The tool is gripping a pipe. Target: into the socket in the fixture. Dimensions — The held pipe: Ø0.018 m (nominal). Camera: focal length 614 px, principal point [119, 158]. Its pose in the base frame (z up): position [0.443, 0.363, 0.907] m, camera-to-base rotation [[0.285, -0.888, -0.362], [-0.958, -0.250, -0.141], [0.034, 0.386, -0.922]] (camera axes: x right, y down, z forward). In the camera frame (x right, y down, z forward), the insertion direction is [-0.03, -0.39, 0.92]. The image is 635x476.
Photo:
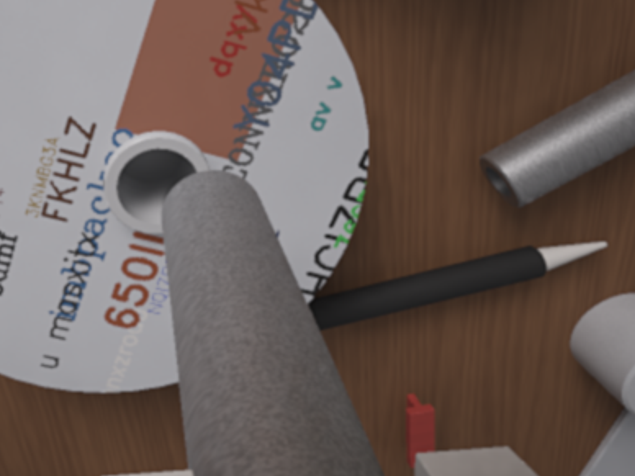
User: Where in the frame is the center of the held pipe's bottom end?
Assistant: [211, 216]
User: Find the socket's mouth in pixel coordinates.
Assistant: [158, 187]
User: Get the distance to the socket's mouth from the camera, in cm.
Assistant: 15.4 cm
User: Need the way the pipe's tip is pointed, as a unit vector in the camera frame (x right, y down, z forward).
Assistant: [0.01, -0.39, 0.92]
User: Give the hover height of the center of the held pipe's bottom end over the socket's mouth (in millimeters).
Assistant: 42.6
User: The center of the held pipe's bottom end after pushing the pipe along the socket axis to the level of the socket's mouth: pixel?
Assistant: [181, 133]
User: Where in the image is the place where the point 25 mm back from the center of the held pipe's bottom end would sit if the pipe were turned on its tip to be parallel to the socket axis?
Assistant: [242, 300]
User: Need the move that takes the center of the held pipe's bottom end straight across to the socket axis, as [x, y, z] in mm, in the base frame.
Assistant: [-15.3, 0.9, 0.0]
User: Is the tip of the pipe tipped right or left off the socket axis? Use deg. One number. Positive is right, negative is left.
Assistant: 2.5
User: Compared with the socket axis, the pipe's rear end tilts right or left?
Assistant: left
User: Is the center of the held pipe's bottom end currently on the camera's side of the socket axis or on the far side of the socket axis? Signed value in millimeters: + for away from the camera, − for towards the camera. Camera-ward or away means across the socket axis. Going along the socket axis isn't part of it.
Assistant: -12.3
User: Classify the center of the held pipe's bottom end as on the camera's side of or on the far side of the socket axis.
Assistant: camera's side
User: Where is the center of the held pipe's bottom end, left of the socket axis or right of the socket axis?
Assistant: right
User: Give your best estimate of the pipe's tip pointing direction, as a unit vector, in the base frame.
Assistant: [0.01, -0.04, -1.00]
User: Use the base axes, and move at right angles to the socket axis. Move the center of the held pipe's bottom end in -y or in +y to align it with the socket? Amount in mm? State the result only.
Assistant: 0.9 mm +y
